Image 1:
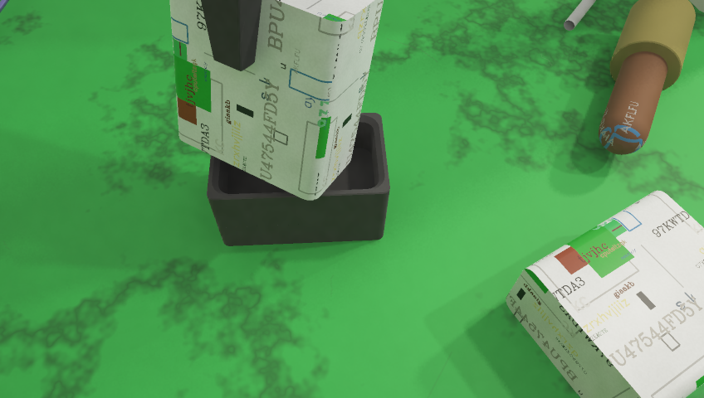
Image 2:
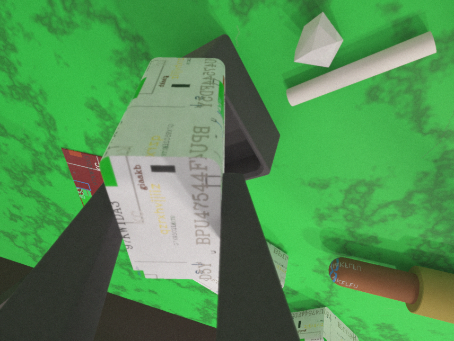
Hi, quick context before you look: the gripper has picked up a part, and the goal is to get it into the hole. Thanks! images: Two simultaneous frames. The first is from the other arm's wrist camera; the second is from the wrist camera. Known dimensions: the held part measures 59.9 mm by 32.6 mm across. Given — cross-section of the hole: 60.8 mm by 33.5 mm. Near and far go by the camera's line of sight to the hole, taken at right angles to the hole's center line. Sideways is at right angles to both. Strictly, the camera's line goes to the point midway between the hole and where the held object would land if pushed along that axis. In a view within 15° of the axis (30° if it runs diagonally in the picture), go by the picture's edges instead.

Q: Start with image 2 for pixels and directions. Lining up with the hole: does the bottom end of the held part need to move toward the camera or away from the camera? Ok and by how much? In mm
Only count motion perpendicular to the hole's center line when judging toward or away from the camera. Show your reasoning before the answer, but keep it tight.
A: Image 2: leading end at (190, 119), hole at (207, 133)
Image 1: leading end at (266, 147), hole at (298, 153)
Let g be the gap along the axis, d the offset away from image 2's camera, and s the offset to the right in image 2
s ≈ -10.7 mm
In image 2 it looks -1.7 mm out along the axis: 0.62 g + 0.78 d + 0.04 s = -1.7
In image 1 it looks 3.3 mm out along the axis: 0.62 g - 0.71 d + 0.33 s = 3.3
Solving: g = 4.8 mm, d = -5.4 mm
So: 5.4 mm away

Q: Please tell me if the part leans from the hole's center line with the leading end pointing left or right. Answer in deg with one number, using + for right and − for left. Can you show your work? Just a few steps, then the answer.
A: Leading end at (190, 119)
50 mm back along its center line: (177, 193)
If it were straight, that would be at (141, 187)
The difference has a component of 32.6 px right
At about 2.79 px/mm, that's 32.6 / 2.79 = 11.7 mm
Its rear end leans asin(11.7 / 50) = 14° that way, so its leading end points left
So: -14

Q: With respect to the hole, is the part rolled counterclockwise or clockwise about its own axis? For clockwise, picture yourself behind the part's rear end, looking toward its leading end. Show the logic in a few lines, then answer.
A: Across its leading end, its midline runs from (157, 118) to (224, 120)
Matched to the hole, that would run from (164, 133) to (219, 104)
So it's rolled about 31° clockwise
So: Clockwise

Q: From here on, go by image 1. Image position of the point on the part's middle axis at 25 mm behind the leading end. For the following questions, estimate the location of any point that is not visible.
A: (270, 90)

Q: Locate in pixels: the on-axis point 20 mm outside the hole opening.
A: (295, 118)

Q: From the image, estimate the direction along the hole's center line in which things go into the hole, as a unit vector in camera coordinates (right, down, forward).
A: [-0.02, 0.55, 0.83]

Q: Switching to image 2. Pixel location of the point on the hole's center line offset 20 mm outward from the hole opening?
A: (193, 156)

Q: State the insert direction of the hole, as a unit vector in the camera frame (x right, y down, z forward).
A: [0.27, -0.62, 0.74]

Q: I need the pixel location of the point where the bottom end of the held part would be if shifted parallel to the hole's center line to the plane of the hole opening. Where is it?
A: (194, 114)

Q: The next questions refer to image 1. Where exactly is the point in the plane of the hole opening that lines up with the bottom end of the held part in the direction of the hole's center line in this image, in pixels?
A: (267, 154)
